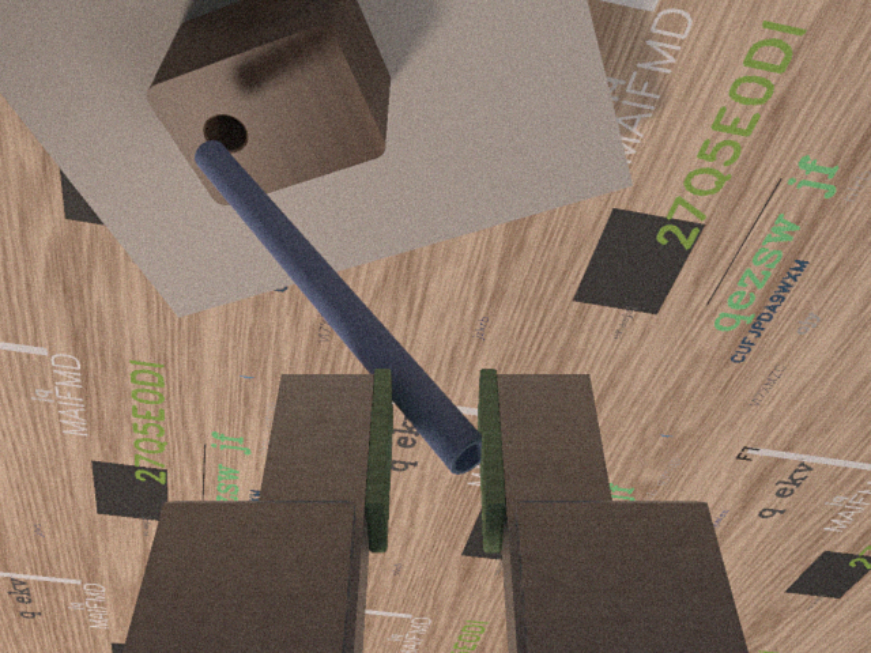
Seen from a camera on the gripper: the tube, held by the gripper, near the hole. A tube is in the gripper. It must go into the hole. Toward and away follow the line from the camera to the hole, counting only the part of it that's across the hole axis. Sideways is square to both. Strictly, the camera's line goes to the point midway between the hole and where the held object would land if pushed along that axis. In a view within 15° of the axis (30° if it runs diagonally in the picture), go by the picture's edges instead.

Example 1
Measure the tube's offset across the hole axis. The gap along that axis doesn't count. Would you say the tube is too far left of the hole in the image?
Yes

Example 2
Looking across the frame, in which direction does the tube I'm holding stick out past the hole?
To the left.

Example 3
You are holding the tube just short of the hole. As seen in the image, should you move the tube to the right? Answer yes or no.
Yes

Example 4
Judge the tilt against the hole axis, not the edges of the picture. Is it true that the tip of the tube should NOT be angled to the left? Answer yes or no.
yes

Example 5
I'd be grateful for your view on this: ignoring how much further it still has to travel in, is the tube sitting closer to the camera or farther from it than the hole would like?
closer

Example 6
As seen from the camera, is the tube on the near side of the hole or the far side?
near
